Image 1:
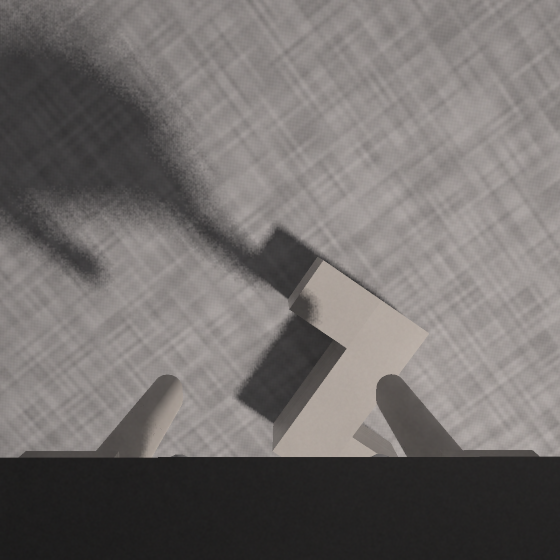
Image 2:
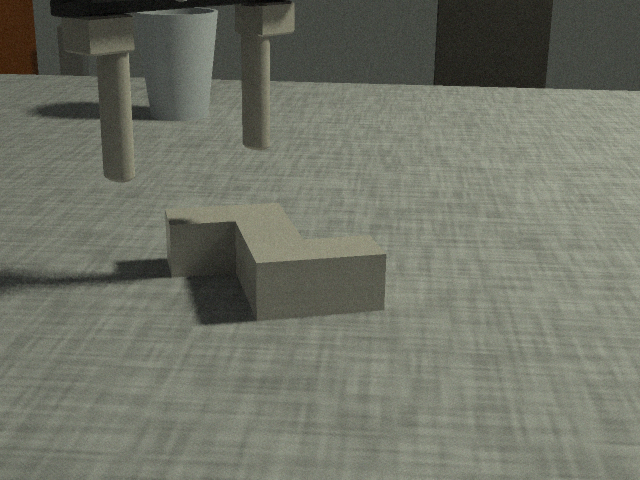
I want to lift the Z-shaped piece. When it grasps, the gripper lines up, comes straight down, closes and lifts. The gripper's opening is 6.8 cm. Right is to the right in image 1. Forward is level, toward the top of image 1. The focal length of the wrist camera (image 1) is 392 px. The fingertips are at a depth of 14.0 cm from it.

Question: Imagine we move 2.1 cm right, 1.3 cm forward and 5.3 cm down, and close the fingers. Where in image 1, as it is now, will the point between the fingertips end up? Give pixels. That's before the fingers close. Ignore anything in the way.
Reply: [321, 322]

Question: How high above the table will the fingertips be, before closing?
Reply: 0.9 cm

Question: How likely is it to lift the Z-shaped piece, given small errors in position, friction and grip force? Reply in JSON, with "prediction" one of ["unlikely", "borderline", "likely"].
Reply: {"prediction": "unlikely"}

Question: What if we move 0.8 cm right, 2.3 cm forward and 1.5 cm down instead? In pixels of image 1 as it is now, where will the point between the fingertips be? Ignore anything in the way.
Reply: [300, 319]

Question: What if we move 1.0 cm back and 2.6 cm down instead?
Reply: [279, 390]
